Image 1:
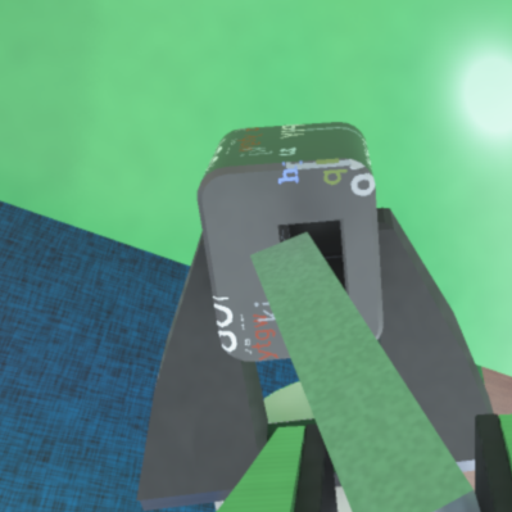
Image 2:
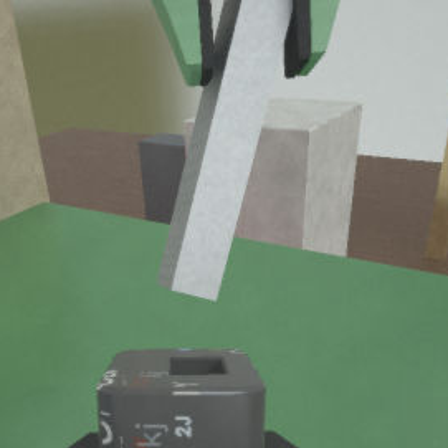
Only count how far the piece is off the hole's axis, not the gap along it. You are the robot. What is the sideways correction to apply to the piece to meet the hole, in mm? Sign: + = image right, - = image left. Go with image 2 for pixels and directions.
+2 mm

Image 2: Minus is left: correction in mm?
2 mm

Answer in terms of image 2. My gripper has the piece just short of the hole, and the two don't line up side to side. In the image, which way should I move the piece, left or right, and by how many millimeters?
Right, 2 mm

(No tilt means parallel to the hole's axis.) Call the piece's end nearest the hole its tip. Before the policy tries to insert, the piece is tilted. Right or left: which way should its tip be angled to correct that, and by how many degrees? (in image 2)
Right, 14.5 degrees

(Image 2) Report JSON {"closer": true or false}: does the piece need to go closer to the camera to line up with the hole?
{"closer": true}

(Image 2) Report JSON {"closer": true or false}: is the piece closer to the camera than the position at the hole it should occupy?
{"closer": false}

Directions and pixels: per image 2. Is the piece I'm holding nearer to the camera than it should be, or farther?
It's farther than it should be.

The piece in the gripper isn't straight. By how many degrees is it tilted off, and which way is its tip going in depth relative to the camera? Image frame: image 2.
2.6°, tip toward the camera
